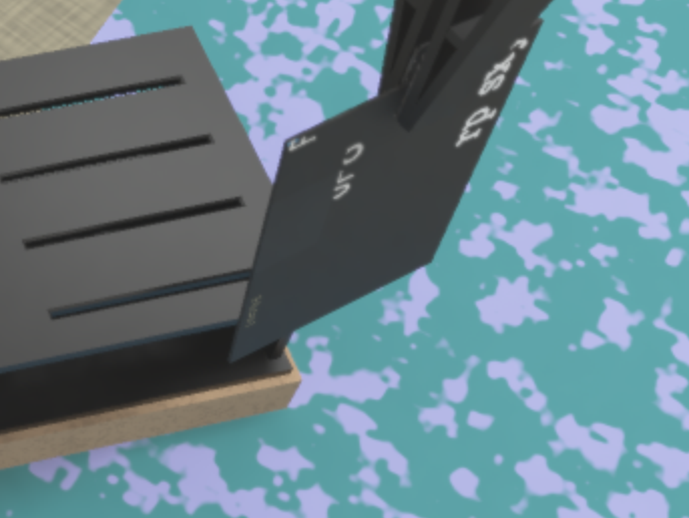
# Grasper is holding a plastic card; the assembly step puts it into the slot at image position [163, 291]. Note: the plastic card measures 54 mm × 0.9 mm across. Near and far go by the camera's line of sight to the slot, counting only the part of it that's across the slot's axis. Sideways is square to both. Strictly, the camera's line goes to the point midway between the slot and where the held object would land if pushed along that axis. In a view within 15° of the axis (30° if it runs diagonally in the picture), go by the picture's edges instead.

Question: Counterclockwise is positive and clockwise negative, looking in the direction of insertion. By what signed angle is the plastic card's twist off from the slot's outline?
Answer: +13°

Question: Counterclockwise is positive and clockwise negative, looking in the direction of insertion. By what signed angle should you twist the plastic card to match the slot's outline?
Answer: -13°

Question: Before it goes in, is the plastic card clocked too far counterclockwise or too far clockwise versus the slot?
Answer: counterclockwise

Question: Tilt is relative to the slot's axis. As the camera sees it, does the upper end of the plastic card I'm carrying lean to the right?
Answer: No

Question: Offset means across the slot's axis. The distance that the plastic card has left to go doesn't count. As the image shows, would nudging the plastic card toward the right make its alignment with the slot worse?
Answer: Yes

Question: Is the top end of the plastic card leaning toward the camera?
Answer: Yes

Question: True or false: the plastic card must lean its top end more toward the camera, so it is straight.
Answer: False
